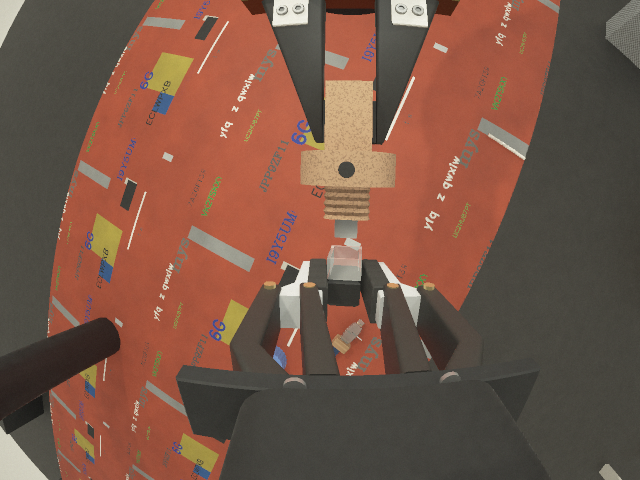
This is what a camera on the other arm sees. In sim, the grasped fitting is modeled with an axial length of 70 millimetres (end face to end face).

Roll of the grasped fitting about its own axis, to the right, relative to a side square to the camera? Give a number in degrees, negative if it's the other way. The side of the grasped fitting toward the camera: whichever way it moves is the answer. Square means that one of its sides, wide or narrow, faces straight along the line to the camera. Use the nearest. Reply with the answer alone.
-2

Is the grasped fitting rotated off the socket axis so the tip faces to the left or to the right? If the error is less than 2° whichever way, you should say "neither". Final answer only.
neither

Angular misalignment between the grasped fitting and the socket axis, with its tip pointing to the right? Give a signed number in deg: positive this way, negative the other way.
0

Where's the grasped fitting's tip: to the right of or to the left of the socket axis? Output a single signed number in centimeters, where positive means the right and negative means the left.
0.0

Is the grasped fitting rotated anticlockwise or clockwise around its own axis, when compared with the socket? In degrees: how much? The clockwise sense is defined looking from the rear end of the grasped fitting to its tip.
0°

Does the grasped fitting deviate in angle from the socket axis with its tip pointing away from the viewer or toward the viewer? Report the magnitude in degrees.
0°

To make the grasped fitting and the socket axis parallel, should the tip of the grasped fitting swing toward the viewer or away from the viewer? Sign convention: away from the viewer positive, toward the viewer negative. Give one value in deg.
0

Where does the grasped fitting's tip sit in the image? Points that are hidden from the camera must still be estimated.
[346, 233]

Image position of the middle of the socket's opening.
[345, 252]

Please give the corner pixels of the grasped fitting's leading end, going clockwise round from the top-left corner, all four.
[337, 229], [356, 230], [356, 238], [334, 237]

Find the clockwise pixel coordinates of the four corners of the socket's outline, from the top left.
[334, 246], [358, 247], [358, 258], [330, 257]

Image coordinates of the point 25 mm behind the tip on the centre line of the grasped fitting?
[348, 181]

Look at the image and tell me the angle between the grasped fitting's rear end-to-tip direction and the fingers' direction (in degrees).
0°

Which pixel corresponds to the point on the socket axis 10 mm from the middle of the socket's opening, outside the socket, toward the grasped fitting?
[346, 231]

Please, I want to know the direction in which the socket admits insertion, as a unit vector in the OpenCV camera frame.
[-0.02, 0.97, 0.23]

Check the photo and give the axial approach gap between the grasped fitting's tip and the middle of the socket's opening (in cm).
0.9 cm

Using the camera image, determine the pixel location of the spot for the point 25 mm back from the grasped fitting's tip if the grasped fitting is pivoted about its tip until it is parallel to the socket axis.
[348, 181]

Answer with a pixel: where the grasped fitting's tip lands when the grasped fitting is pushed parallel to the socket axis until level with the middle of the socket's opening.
[345, 252]

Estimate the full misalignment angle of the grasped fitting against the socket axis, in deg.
0°
